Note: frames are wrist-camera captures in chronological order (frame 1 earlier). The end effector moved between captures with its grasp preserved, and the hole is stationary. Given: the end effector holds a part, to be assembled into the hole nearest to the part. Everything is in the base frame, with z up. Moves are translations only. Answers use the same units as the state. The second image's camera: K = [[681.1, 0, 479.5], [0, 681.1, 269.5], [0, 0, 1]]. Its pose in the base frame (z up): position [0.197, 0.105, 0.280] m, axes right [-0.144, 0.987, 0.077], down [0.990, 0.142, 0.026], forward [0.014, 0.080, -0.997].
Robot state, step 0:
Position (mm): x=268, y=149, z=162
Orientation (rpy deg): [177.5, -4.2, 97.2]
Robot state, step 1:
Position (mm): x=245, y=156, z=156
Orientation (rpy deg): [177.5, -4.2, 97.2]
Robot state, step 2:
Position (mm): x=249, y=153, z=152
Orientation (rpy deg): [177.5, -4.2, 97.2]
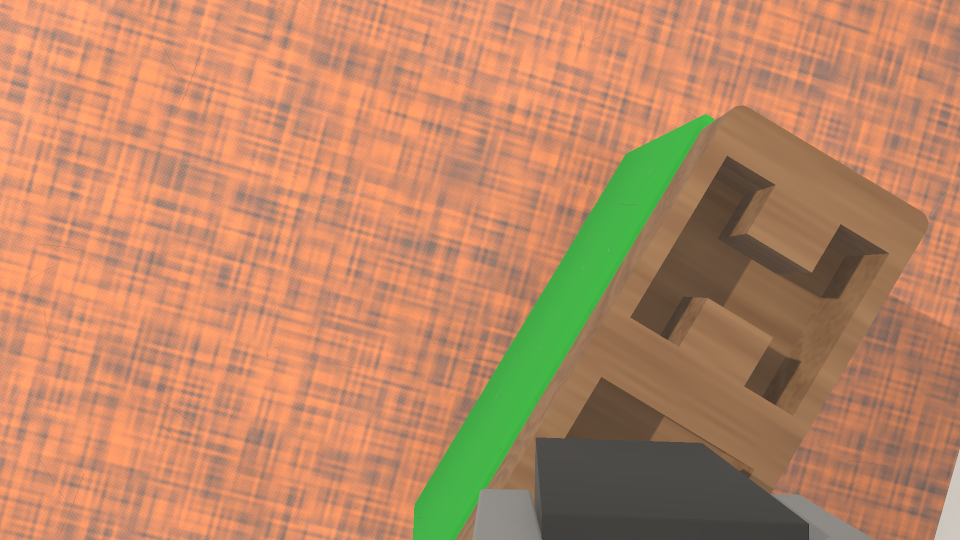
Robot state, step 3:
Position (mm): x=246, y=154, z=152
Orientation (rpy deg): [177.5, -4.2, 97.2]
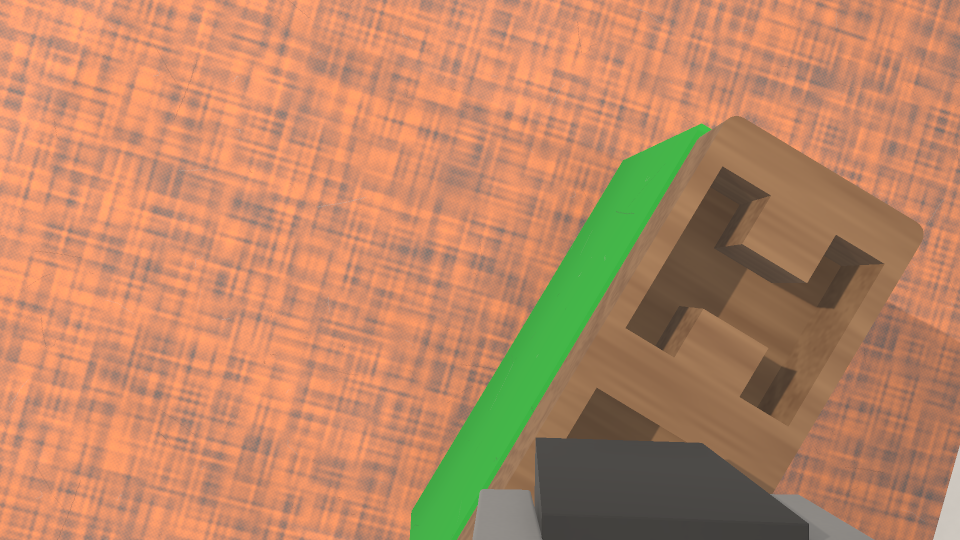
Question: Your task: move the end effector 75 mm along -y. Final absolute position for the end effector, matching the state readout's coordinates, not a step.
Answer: x=246, y=79, z=152
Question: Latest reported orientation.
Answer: [177.5, -4.2, 97.2]
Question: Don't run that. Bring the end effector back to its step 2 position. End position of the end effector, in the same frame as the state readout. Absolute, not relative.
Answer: x=249, y=153, z=152
